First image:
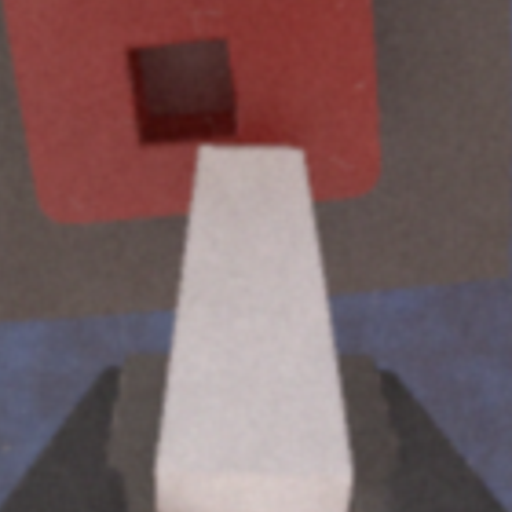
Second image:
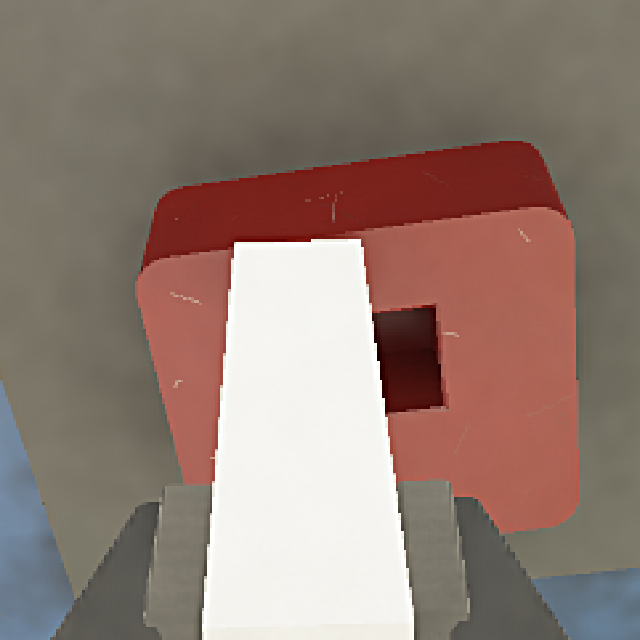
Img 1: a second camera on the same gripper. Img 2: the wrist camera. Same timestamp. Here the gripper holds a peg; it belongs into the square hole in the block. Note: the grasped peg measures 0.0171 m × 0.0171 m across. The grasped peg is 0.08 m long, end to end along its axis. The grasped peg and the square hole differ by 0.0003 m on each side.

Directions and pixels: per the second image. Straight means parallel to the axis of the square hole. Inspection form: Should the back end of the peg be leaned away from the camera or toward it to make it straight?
The back end should be leaned 3° away from the camera.

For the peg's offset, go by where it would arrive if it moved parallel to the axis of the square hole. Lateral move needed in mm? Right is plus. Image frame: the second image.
11.4 mm

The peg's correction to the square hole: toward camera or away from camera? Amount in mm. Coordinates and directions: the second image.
Away from camera, 16.2 mm.

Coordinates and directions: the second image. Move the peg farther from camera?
Yes

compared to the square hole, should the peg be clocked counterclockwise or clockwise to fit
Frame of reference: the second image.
counterclockwise
